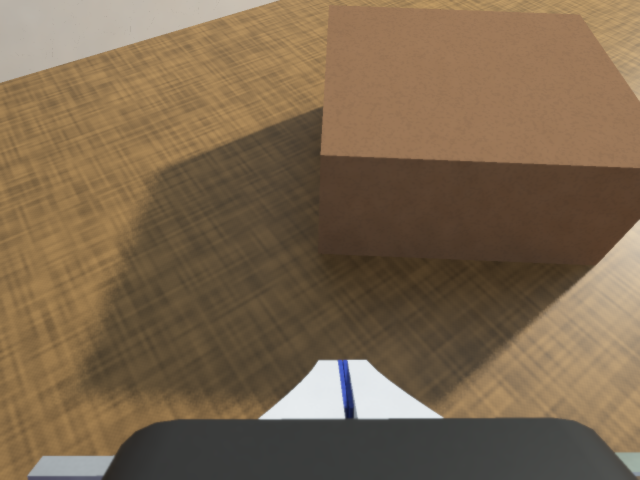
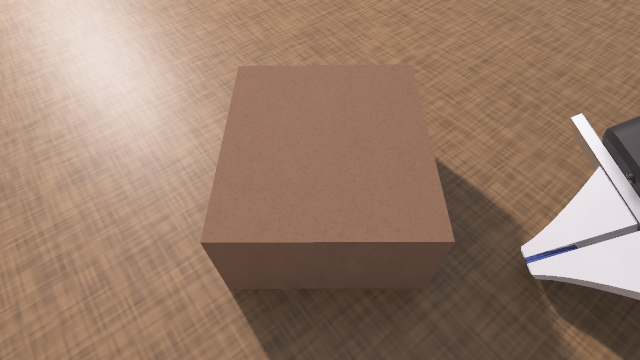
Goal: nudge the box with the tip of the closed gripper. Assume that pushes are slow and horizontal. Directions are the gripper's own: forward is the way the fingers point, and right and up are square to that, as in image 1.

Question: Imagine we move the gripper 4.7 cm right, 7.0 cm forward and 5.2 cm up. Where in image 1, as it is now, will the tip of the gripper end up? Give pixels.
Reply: (438, 176)

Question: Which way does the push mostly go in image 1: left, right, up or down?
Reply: up

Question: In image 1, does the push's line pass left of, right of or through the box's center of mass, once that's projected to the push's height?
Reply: Through it

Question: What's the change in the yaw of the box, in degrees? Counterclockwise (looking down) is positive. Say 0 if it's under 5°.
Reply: 0

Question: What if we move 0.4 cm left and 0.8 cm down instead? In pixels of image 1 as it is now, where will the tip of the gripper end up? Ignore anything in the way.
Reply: (328, 390)

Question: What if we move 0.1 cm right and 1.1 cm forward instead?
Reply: (341, 350)

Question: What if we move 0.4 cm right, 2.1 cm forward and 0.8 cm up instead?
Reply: (349, 317)

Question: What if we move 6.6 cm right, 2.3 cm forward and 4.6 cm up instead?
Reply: (533, 212)
